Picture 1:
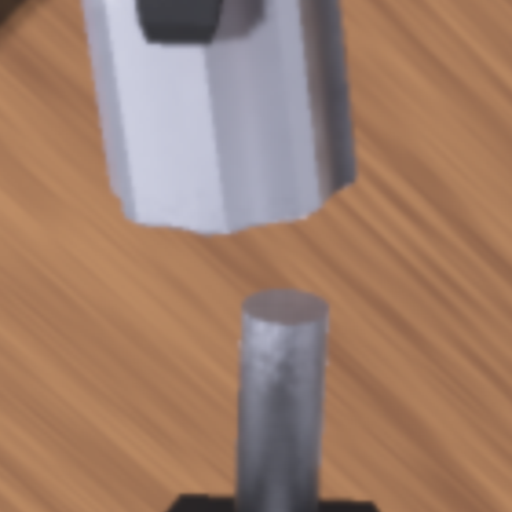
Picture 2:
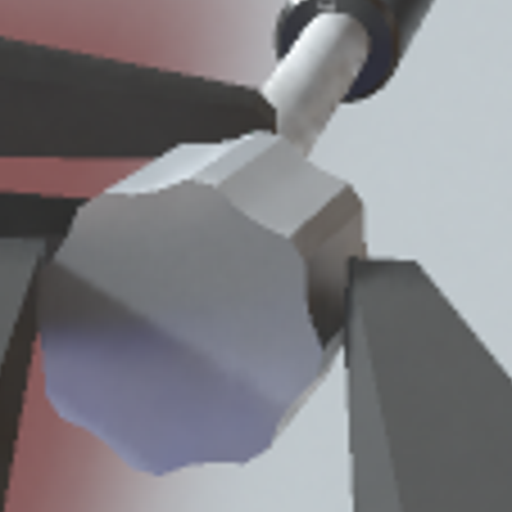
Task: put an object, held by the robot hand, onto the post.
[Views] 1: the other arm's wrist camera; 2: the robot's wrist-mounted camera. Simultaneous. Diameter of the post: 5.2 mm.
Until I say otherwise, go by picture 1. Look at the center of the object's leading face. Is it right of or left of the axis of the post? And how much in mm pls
left, 3.3 mm

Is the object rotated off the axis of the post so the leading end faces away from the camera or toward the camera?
away

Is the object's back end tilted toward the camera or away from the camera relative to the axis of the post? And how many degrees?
toward, 2 degrees

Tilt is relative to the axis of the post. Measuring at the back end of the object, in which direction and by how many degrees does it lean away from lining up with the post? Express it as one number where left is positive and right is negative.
+8°

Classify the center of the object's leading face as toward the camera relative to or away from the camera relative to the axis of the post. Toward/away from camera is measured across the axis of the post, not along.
away

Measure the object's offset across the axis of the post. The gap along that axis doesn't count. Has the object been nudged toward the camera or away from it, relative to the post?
Away from it
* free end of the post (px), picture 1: [285, 306]
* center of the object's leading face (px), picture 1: [235, 185]
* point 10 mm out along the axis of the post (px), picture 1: [293, 146]
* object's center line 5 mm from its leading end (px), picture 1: [225, 107]
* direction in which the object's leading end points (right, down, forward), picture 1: [0.08, 0.91, 0.40]
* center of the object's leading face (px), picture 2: [247, 262]
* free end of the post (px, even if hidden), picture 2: [184, 273]
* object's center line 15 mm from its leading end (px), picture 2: [173, 327]
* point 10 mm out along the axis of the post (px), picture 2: [140, 340]
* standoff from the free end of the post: 5.6 mm
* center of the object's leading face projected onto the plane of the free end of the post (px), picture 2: [268, 227]
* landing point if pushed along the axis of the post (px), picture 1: [232, 272]
